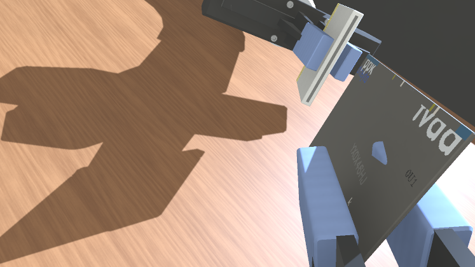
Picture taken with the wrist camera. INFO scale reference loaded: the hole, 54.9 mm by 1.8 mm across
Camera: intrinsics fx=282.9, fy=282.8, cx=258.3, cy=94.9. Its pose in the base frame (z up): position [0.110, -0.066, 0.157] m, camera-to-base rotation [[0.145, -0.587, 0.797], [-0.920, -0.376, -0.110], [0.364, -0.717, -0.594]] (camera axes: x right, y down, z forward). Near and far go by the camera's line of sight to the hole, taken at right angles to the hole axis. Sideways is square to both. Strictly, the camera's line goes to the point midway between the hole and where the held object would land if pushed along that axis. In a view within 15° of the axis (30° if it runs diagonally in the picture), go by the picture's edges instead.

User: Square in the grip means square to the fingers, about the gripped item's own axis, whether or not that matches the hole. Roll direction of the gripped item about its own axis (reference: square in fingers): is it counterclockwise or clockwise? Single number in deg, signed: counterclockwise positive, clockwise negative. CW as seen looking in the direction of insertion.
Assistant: -31.9
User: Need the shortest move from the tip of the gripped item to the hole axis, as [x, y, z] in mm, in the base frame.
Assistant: [3.0, 4.1, 11.5]
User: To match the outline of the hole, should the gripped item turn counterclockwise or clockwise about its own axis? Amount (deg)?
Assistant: Counterclockwise, 1.2°
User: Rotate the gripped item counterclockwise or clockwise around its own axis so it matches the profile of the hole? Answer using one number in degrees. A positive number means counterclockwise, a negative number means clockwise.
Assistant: 1.2
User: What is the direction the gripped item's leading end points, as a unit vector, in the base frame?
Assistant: [0.94, -0.15, -0.29]
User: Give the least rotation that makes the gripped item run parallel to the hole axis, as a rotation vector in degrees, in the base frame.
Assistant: [2, -3, 8]
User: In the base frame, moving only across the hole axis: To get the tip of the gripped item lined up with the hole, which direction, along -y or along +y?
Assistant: +y
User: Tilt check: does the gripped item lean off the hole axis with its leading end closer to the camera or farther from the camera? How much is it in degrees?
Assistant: Farther, 8.4°
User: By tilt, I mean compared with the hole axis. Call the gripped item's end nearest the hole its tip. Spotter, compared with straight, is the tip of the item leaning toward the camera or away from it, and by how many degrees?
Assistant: Away from the camera, 8.4°
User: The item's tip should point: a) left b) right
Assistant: a
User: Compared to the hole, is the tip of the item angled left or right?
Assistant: Right.
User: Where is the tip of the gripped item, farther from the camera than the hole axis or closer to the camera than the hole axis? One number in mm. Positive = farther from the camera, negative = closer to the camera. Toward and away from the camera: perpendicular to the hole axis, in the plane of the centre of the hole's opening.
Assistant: 10.0
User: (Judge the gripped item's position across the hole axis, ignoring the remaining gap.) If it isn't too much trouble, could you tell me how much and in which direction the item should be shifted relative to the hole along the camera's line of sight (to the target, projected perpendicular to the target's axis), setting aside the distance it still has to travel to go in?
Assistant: 10.0 mm toward the camera
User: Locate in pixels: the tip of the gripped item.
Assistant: [337, 103]
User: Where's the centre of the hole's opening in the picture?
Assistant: [330, 61]
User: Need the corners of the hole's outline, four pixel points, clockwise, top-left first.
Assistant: [354, 16], [357, 17], [308, 101], [306, 100]
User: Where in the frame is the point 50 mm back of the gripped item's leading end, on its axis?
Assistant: [352, 153]
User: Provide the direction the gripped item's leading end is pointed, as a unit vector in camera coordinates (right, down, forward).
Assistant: [0.16, -0.29, 0.94]
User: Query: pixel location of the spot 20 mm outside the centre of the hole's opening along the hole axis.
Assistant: [338, 72]
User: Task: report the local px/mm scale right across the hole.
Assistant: 1.9
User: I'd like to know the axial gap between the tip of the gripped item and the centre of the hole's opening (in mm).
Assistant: 29.2 mm
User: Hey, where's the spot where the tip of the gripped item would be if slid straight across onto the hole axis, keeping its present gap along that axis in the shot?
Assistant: [342, 79]
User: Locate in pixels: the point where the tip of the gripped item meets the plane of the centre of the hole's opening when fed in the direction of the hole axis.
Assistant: [326, 82]
